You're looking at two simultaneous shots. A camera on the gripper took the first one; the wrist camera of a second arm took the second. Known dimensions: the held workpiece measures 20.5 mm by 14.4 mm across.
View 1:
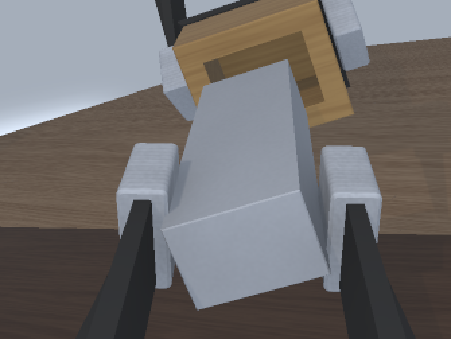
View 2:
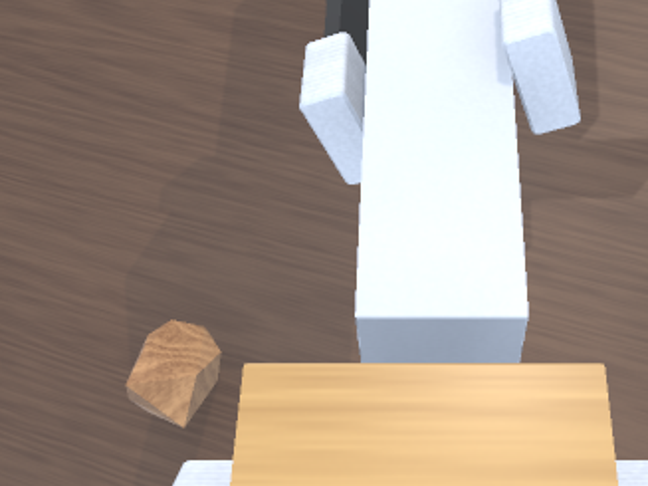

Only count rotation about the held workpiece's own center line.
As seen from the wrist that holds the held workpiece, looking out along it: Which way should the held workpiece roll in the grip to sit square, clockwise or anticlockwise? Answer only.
clockwise
